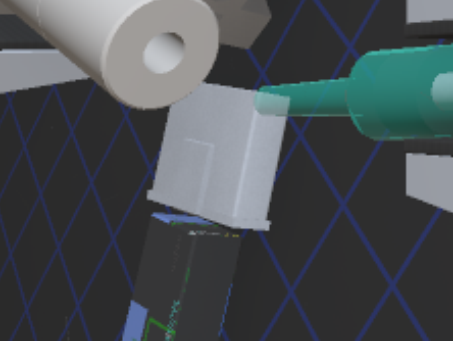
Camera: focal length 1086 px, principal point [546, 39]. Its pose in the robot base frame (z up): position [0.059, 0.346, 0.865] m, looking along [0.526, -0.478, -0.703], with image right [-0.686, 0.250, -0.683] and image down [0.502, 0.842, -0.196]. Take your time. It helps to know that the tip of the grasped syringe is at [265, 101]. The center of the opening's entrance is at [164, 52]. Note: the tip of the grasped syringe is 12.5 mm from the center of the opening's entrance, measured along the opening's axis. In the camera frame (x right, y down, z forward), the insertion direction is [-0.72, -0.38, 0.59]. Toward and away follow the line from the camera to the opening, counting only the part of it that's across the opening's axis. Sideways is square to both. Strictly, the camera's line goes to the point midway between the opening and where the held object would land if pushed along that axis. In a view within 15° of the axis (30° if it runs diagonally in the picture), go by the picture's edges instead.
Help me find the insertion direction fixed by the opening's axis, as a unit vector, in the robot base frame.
[0.61, -0.78, 0.15]
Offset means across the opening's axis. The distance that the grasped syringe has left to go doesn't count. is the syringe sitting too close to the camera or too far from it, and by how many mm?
too far from the camera, 6 mm
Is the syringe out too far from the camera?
Yes
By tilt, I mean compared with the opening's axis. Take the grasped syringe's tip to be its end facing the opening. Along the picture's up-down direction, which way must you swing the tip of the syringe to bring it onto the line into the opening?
Upward
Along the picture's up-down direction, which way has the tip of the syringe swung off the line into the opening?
Downward
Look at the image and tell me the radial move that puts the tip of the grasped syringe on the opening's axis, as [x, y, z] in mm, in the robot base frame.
[-0.8, 0.7, 6.7]
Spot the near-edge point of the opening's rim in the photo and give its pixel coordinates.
[149, 42]
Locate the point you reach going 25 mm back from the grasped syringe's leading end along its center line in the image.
[419, 93]
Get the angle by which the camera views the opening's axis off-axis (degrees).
38.0 degrees
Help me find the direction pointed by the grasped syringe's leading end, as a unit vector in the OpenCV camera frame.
[-0.81, 0.07, 0.58]
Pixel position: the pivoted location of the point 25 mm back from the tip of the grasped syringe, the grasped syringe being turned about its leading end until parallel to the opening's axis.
[397, 197]
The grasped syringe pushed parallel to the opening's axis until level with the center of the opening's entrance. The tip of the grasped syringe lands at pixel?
[210, 61]
